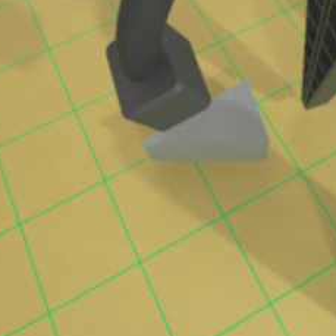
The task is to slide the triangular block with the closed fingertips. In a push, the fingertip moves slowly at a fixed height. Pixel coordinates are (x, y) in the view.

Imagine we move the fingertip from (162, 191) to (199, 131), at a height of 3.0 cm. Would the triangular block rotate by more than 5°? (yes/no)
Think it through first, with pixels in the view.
In the view, it goes mostly up.
The center of mass is at (221, 131). Projected to the push's height, it's at (220, 123).
The push's line passes left of the center of mass.
Pushing up, left of the center of mass, turns it clockwise.
Answer: yes
